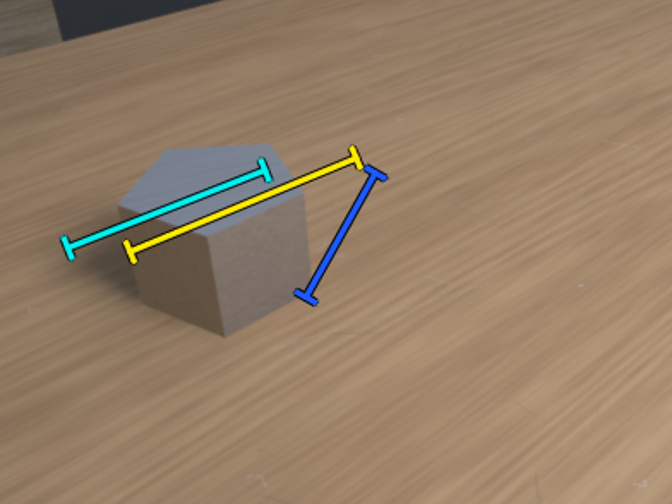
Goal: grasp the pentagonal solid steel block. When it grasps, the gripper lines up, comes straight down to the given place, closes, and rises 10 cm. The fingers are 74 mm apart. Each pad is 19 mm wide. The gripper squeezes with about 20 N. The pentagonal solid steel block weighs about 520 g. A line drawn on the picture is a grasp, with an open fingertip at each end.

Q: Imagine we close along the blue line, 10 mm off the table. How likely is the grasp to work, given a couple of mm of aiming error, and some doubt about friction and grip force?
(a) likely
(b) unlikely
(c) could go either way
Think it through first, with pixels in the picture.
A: Open fingertips: (305, 297) and (375, 173)
Way in: clear.
The fingers overlap it by 27 mm from their tips.
They only catch its edge, so the first finger pushes it aside.
Answer: b
